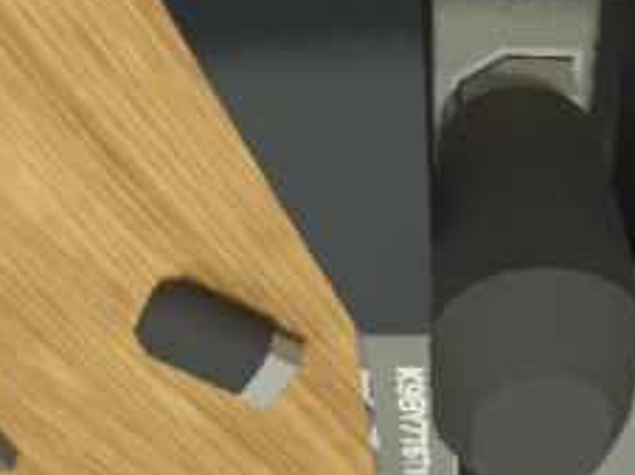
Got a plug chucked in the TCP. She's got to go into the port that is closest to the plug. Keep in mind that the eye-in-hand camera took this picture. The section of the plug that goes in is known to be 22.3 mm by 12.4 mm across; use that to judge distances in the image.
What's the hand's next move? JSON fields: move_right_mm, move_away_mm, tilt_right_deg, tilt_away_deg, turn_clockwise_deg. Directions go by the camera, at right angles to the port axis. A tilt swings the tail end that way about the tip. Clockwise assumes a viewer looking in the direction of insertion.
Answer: {"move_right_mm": 0.0, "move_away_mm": 0.0, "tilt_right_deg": 0, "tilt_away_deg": 0, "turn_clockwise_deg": 0}
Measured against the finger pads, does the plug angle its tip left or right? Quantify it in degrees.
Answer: 0 degrees
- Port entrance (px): (512, 140)
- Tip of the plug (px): (512, 140)
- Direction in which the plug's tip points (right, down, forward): [0.00, -0.74, 0.68]
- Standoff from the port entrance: 0 mm
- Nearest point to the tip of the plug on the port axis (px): (512, 140)
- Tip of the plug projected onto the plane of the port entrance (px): (512, 139)
